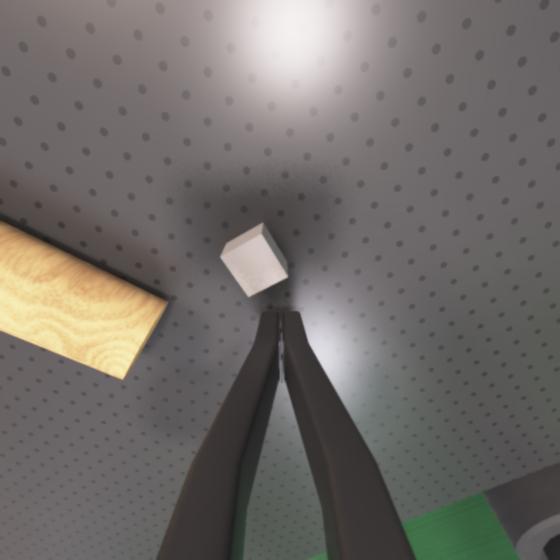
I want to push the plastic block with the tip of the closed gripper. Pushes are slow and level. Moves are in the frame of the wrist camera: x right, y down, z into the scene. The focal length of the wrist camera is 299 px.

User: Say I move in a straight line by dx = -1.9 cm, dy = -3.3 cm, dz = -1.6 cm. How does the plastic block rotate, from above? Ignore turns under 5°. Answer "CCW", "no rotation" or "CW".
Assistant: CW

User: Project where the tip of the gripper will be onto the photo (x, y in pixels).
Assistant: (238, 262)

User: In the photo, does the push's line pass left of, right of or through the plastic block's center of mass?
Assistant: Left of it
